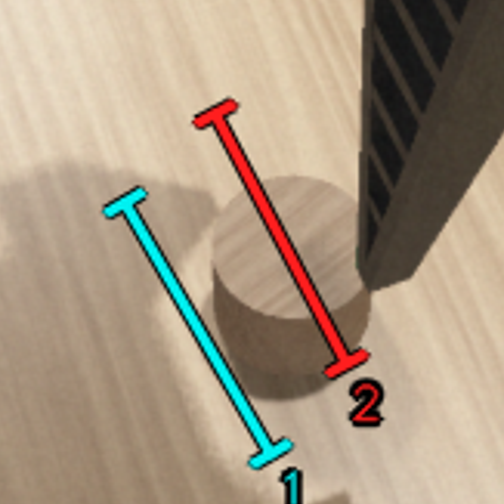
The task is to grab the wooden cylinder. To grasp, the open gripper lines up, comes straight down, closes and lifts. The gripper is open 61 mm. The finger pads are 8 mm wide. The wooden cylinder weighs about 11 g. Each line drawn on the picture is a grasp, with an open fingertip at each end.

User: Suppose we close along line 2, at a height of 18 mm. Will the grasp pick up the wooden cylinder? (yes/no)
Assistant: yes
